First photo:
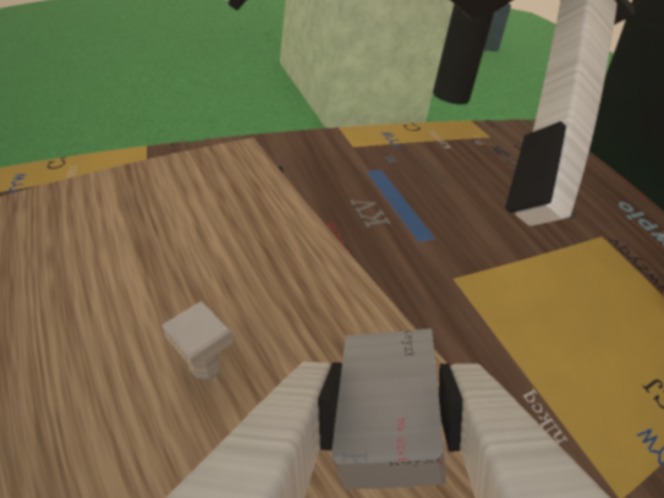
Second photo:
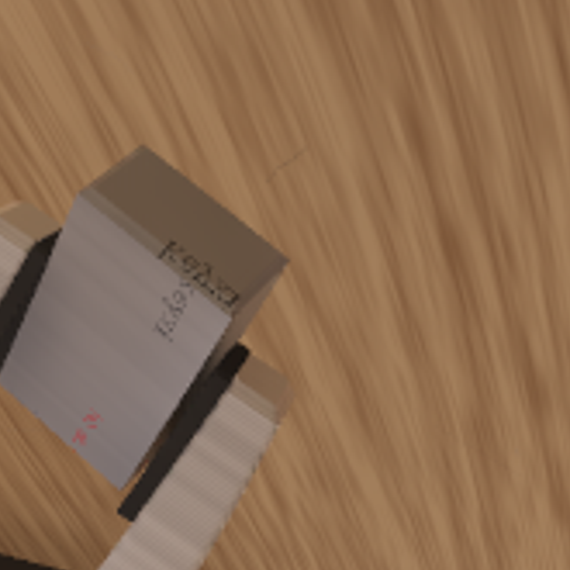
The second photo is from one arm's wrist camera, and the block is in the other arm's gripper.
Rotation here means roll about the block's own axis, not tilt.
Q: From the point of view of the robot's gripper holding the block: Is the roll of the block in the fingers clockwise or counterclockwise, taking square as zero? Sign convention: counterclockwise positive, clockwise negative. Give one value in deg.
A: 7.2
